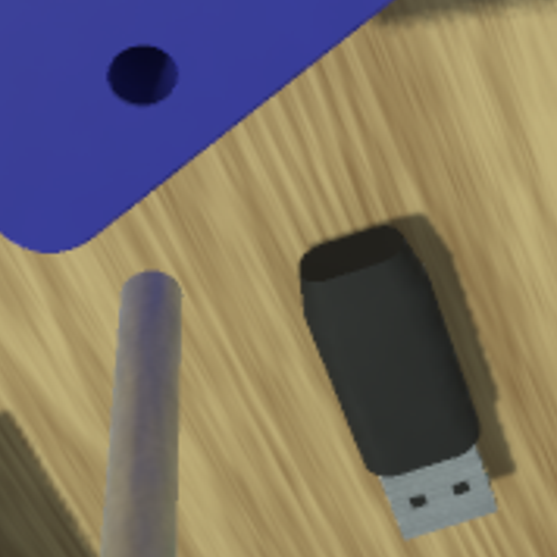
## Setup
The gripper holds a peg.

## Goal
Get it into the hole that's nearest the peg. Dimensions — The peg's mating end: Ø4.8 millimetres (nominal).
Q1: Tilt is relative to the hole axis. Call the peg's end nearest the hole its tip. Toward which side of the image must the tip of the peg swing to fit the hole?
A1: Left

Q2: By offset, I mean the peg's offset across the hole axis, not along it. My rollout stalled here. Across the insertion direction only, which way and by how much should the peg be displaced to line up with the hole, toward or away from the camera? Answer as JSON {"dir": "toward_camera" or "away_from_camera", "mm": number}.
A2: {"dir": "toward_camera", "mm": 4}

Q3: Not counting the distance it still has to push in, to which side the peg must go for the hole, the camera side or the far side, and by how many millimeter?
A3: To the camera side, 4 mm.
